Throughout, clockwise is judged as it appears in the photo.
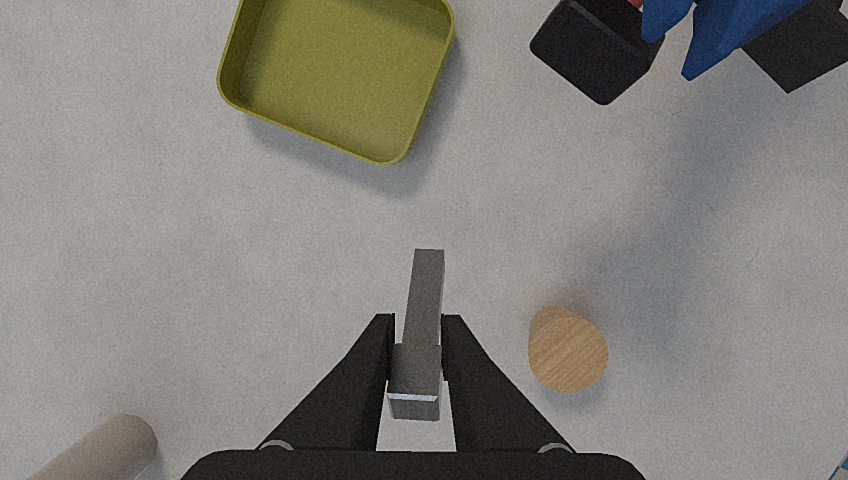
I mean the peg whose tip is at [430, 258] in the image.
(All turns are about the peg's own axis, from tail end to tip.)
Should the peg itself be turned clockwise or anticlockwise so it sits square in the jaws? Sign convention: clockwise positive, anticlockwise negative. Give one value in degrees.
4
